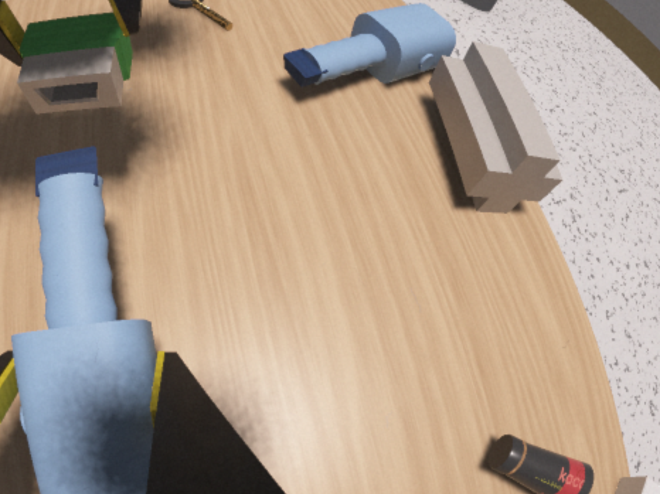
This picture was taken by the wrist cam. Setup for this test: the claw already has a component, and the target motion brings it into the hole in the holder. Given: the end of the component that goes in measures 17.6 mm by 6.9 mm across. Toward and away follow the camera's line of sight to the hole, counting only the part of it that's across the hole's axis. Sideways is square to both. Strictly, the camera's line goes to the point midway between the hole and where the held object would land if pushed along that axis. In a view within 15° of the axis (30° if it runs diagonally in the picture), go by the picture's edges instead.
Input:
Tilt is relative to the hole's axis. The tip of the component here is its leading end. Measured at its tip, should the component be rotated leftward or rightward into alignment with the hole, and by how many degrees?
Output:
Rightward, 8°
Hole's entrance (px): (69, 94)
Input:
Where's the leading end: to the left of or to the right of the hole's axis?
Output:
Right
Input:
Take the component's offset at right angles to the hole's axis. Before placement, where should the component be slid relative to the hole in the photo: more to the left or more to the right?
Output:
It should be slid more to the left.
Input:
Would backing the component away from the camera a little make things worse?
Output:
Yes
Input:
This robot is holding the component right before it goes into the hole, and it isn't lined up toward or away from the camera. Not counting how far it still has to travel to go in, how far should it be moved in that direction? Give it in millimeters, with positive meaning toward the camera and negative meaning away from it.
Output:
+6 mm
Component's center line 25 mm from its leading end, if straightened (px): (60, 244)
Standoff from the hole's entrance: 17 mm
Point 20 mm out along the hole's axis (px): (59, 156)
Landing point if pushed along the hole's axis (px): (76, 106)
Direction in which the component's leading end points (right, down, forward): [-0.19, -0.95, 0.24]
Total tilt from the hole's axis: 8°
